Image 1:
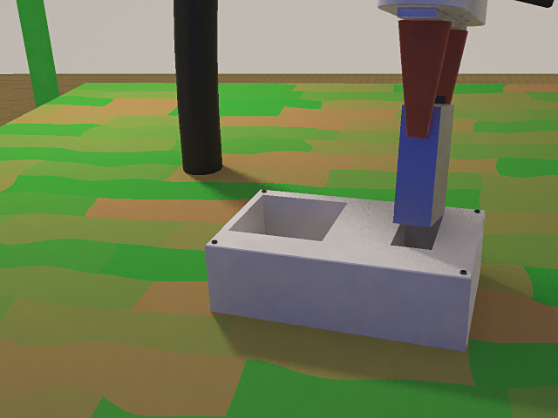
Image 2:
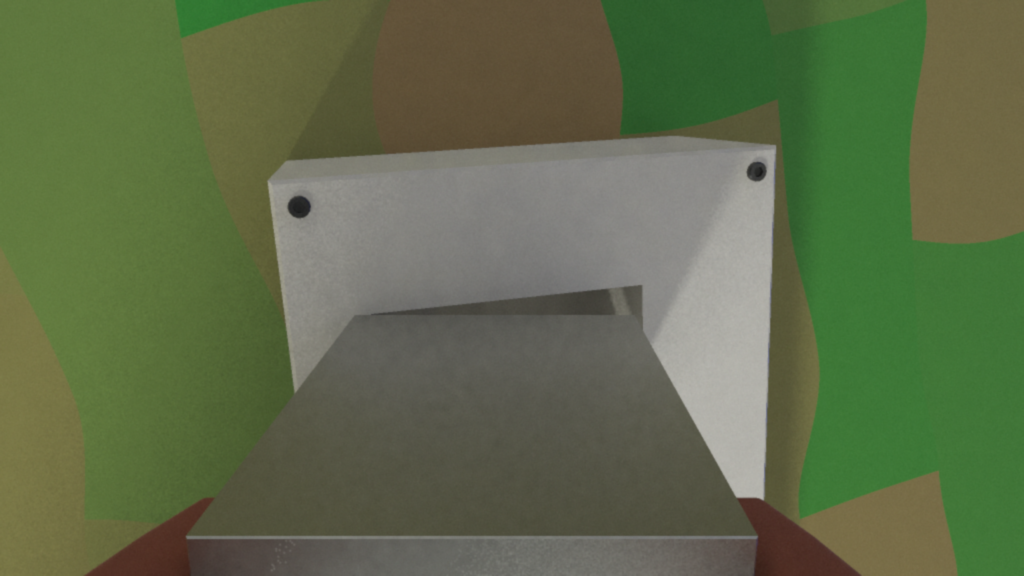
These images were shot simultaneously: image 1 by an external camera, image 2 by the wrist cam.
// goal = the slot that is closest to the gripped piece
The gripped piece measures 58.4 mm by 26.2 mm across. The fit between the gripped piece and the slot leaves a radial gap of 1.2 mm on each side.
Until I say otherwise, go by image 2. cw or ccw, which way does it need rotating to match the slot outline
ccw
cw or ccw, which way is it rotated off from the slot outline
cw
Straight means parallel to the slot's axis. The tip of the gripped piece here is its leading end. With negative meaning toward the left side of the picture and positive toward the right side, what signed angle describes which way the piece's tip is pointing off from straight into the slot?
+13°
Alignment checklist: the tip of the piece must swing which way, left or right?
left
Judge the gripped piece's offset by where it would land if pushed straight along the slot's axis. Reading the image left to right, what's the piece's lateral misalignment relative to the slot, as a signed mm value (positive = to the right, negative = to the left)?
-6 mm
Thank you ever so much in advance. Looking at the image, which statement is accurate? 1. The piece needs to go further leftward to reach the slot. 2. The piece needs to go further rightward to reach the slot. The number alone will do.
2
